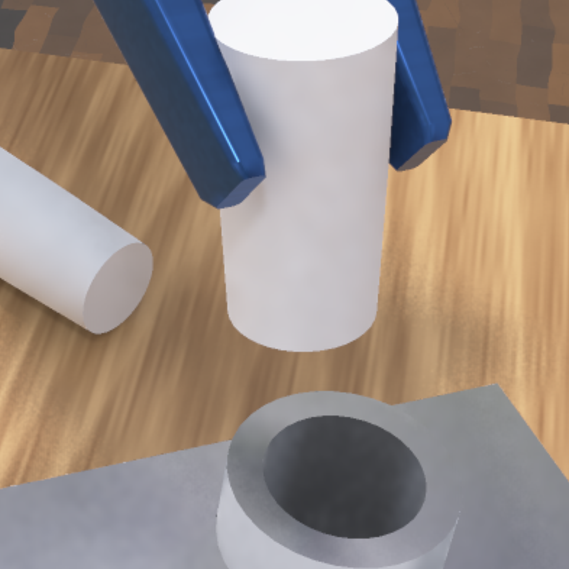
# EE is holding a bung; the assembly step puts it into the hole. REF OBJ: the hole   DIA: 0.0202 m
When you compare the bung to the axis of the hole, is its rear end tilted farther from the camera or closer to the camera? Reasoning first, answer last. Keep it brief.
If it were straight, the bung would be seen about 49° from end-on
It's seen about 55° from end-on
Its rear end leans 55 - 49 = 6° farther from the camera, so its tip points closer to the camera
So: farther

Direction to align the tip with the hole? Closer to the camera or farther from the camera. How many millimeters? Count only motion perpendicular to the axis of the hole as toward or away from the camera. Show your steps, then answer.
Tip at (301, 307), hole at (344, 474)
Gap along the axis ≈ 16.2 mm
Pushed straight in, it lands at (283, 402)
Its miss has a component of 56.9 px farther from the camera
Scale that way ≈ 5.67 px/mm
Offset = 56.9 / 5.67 = 10.0 mm
So: closer, 10.0 mm

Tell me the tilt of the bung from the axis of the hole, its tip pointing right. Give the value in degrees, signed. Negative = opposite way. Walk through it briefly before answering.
Tip at (301, 307)
30 mm back along its center line: (302, 88)
If it were straight, that would be at (341, 106)
The difference has a component of 42.3 px left
At about 8.95 px/mm, that's 42.3 / 8.95 = 4.7 mm
Its rear end leans asin(4.7 / 30) = 9° that way, so its tip points right
So: 9

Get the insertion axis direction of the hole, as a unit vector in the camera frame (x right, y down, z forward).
[-0.10, 0.79, 0.61]

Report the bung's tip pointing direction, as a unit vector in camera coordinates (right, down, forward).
[0.04, 0.86, 0.51]

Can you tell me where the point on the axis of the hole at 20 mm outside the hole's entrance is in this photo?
(372, 355)
